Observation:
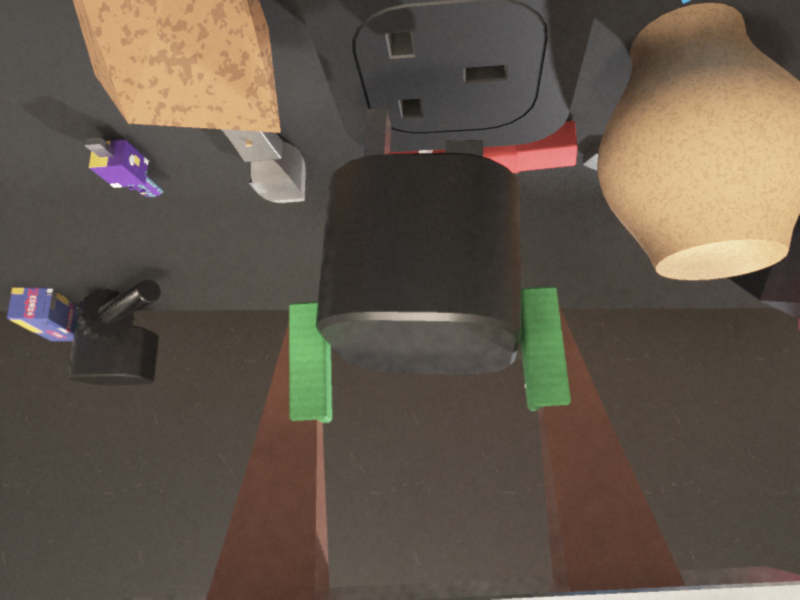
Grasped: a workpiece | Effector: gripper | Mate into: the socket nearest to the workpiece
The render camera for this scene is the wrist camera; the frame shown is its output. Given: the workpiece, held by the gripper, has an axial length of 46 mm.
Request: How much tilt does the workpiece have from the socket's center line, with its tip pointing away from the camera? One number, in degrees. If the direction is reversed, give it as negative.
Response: 2
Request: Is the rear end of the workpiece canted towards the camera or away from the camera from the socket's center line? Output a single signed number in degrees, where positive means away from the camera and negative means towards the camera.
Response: -2
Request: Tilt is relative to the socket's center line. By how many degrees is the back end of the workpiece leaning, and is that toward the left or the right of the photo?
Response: 3°, toward the left.
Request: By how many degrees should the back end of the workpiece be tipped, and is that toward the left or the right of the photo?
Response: 3°, toward the right.
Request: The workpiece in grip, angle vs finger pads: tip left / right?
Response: Right
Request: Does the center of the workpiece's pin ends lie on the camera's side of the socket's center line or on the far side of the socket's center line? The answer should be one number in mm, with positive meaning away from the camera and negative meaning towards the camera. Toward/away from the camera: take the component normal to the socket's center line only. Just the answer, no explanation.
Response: 5.8
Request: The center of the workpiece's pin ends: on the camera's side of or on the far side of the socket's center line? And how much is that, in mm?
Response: 5.8 mm to the far side
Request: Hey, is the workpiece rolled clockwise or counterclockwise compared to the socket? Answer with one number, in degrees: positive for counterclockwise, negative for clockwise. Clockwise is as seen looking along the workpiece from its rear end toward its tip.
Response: 0
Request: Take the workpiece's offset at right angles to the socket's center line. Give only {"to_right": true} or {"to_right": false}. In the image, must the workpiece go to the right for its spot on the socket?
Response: {"to_right": true}
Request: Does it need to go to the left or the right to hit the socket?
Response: right
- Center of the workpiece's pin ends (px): (430, 144)
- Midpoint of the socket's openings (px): (450, 76)
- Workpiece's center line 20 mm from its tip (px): (426, 228)
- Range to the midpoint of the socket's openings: 14.2 cm
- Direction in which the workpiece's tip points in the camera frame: [0.05, -0.95, 0.31]
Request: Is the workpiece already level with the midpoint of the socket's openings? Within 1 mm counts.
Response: No
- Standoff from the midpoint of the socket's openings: 12.8 mm
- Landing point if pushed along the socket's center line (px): (429, 93)
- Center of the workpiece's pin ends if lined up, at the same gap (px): (451, 129)
